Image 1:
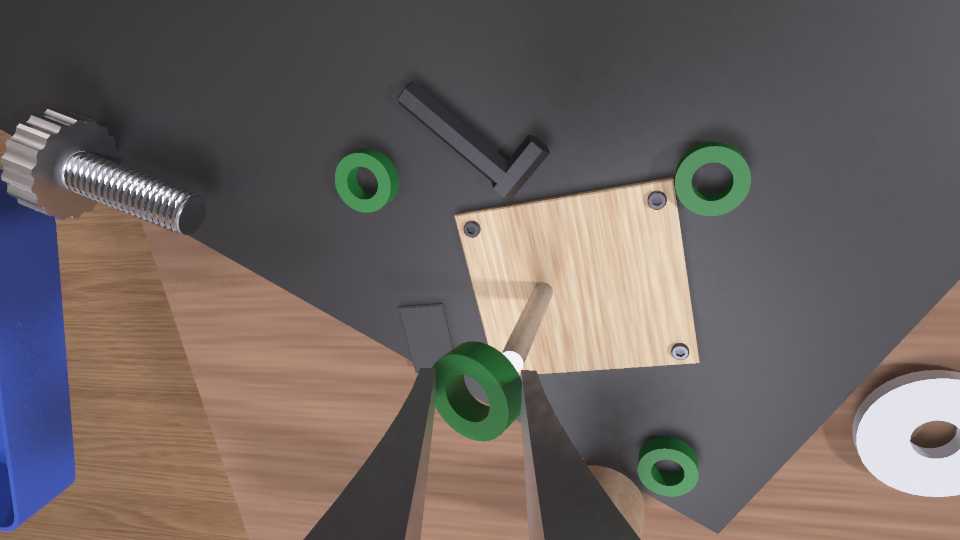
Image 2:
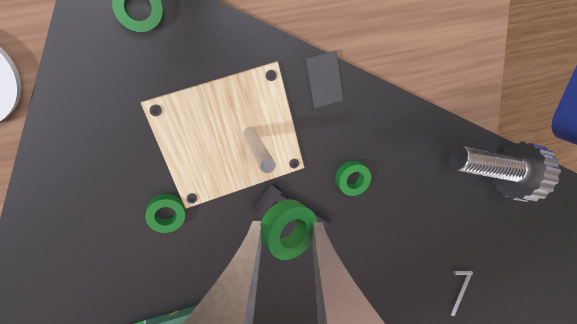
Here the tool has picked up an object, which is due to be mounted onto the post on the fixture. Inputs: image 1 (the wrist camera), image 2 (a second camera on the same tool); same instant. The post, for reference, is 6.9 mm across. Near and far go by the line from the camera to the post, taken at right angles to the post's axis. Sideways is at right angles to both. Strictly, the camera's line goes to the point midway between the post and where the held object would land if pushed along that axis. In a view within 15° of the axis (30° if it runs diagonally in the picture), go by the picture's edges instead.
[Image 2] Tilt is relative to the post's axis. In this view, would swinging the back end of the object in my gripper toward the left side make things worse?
No
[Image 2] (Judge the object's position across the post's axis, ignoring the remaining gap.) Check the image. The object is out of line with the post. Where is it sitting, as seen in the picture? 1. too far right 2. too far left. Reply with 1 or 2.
2
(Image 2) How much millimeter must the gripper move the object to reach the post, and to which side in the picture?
5 mm to the right
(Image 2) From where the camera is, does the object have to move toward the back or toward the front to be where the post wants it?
front
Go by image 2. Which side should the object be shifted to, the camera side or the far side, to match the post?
The camera side, 11 mm.
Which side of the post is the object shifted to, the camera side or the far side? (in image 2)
The far side, 11 mm.
